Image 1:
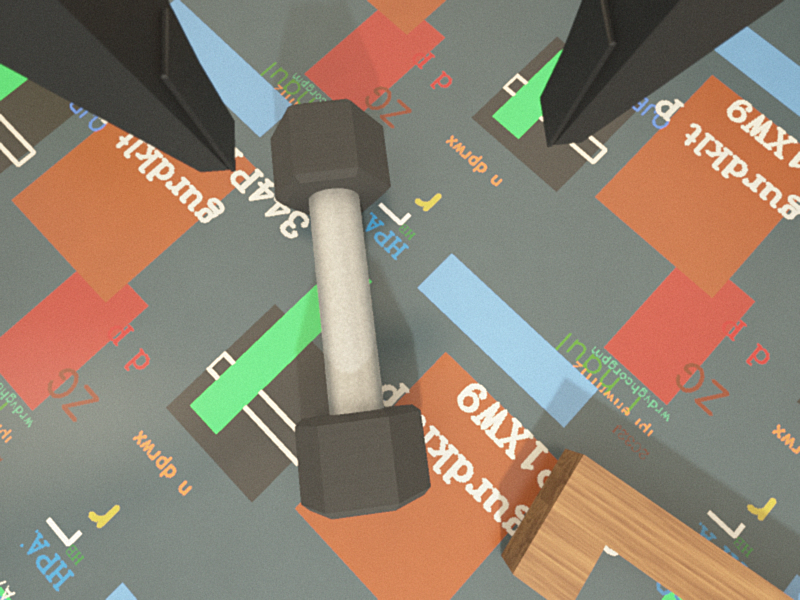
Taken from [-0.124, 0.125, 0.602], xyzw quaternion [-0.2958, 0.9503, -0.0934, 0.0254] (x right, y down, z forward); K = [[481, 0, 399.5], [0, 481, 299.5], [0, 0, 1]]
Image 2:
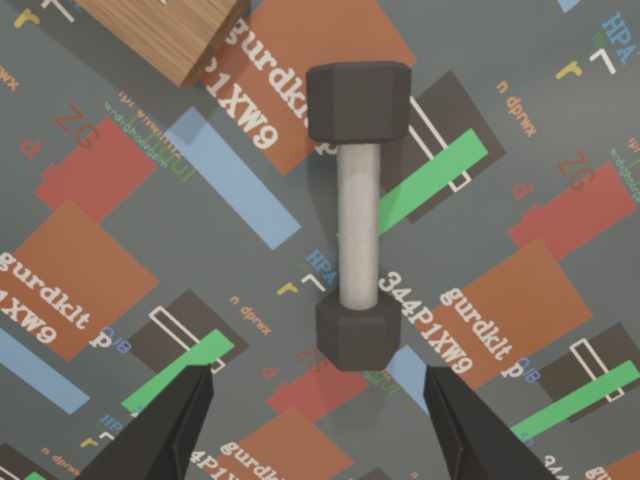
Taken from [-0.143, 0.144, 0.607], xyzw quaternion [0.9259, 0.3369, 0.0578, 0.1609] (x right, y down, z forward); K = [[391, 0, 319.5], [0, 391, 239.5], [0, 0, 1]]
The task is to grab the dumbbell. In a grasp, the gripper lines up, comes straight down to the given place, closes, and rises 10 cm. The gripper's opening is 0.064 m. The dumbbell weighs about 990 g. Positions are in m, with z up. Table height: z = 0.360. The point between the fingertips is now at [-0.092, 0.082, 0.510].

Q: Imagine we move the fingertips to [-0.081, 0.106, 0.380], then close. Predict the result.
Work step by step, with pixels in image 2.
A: Open fingertips: [306, 219] and [411, 220]
Their height above the table: 0.020 m
Way in: clear.
The fingers overlap it by 0.016 m from their tips.
Width at the pads: 0.024 m
Once gripped, the pads press on it head-on.
Weight: about 990 g
Center of mass: [358, 226], 0.002 m horizontally from the middle of where it's gripped
The pads can hold that.
Answer: It's held firmly, and lifts cleanly.

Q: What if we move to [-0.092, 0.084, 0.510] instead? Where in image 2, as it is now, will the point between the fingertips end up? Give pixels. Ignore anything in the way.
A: [322, 374]

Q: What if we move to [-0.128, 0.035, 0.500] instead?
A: [148, 393]

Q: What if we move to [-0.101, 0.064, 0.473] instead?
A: [274, 334]

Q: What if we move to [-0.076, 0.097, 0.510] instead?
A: [391, 376]
